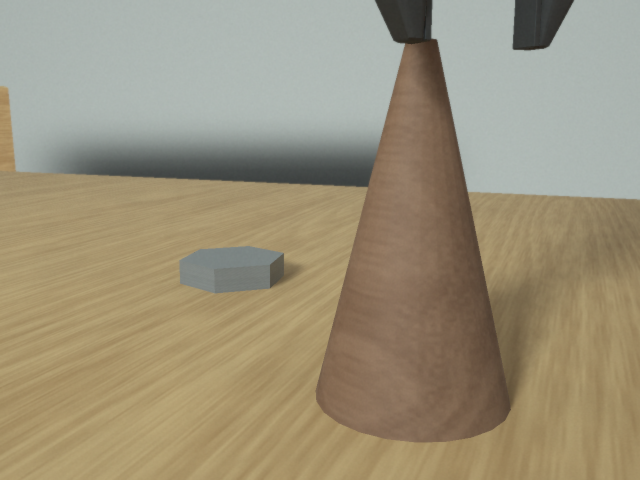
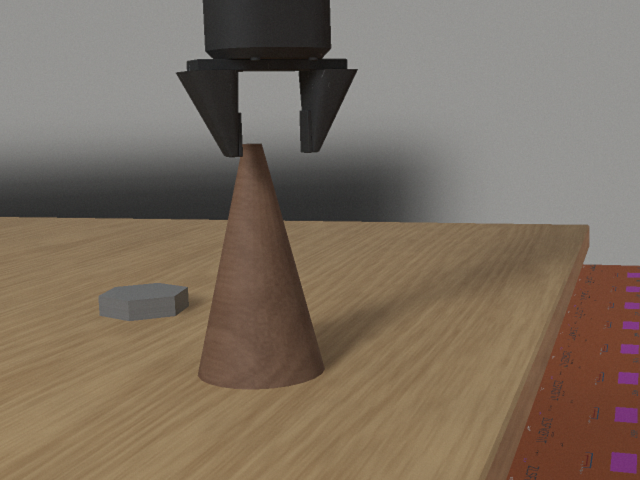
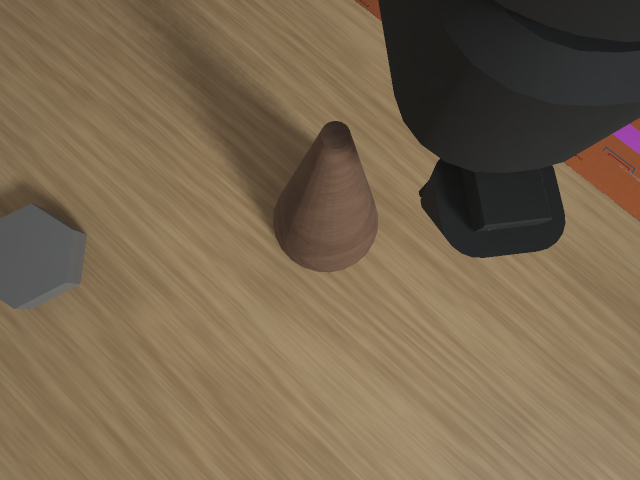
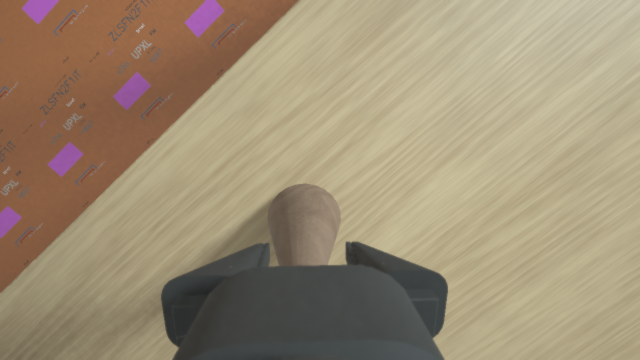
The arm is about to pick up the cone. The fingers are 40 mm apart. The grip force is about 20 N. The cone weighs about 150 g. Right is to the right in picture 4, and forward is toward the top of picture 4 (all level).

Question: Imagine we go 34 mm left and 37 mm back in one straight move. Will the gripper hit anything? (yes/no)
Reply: yes
